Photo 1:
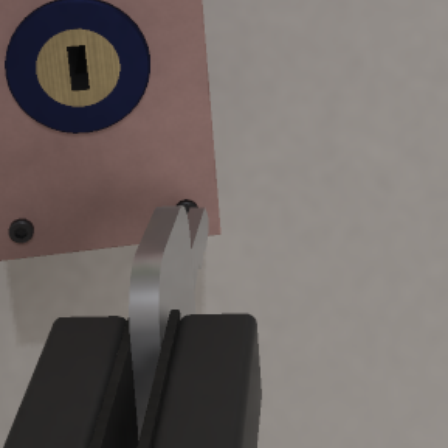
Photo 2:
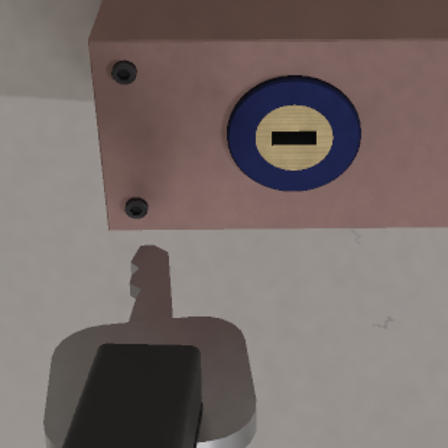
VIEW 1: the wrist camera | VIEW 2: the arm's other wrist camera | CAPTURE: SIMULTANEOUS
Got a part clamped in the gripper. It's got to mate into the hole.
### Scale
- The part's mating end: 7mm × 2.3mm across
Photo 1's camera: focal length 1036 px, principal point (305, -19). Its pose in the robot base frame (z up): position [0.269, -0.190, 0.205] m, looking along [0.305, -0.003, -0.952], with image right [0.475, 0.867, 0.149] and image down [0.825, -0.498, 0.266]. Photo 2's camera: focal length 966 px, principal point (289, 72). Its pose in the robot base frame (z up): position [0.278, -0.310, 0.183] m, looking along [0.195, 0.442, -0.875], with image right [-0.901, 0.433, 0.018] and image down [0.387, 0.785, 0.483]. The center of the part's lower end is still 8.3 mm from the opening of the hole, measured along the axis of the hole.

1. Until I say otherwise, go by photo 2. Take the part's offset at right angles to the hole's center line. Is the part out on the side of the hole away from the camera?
Yes
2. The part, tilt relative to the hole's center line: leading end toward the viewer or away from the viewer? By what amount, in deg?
10° away
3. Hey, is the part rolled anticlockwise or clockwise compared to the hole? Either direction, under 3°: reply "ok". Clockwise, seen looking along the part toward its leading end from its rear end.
ok
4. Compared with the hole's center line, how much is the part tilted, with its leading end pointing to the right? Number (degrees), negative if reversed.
-7
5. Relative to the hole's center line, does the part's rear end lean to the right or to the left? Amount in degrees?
7° right
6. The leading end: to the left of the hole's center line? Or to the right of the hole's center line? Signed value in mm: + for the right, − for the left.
-23.3
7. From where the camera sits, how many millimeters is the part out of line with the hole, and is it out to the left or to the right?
23.3 mm, to the left
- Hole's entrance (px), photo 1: (78, 68)
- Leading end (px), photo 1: (201, 221)
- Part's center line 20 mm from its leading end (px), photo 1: (184, 275)
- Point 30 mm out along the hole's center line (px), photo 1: (64, 147)
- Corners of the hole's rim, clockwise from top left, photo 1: (66, 46), (84, 44), (89, 89), (71, 91)
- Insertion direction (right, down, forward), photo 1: [-0.15, -0.27, 0.95]
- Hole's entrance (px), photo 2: (294, 138)
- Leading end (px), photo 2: (147, 251)
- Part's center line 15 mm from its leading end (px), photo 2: (148, 300)
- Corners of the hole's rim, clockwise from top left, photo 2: (271, 131), (316, 130), (316, 145), (271, 145)
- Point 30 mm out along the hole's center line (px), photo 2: (299, 253)
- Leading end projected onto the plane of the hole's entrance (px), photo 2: (152, 220)
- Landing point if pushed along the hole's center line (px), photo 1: (198, 197)
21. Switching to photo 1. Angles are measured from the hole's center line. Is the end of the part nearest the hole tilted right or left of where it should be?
right
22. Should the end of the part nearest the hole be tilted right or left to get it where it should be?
left
